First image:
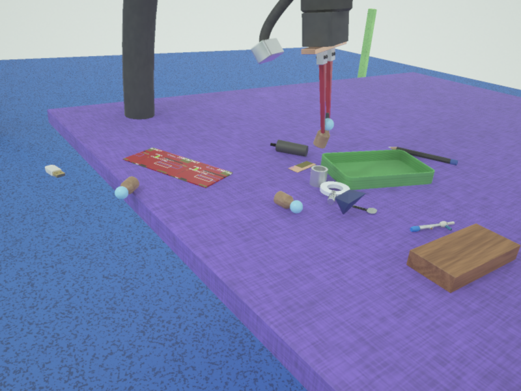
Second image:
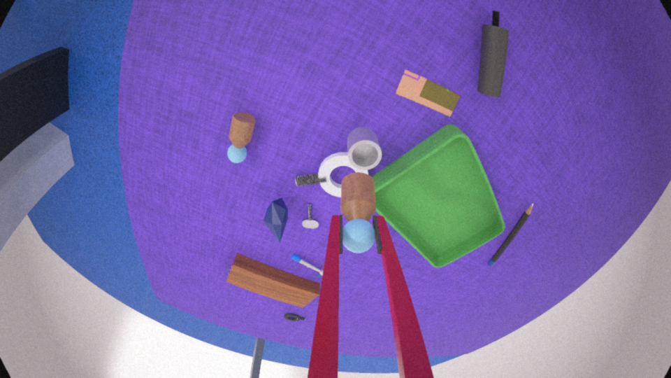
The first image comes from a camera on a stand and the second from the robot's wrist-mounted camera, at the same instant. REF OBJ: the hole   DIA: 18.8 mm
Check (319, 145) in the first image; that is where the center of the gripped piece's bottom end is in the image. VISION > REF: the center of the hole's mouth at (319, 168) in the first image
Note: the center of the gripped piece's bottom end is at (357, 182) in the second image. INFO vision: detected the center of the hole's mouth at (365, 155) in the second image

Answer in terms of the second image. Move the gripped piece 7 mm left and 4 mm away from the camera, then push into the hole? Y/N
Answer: No. That move goes the wrong way. Tilt the gripped piece's tail end 4 deg right and 15 deg towards the camera, pivoting on its leading end. Move the gripped piece 7 mm right and 4 mm away from the camera. Then push it straight in.
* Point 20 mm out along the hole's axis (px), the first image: (321, 155)
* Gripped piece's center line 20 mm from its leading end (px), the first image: (324, 132)
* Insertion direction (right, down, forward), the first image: [-0.07, 0.90, 0.44]
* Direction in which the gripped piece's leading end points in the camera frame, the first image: [-0.29, 0.79, 0.54]
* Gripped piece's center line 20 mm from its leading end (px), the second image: (358, 212)
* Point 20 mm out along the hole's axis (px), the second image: (367, 170)
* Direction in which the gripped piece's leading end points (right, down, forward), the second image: [0.04, -0.80, 0.60]
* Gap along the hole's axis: 38 mm
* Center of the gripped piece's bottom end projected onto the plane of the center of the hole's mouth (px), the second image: (354, 151)
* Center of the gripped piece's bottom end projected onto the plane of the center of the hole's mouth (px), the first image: (315, 169)
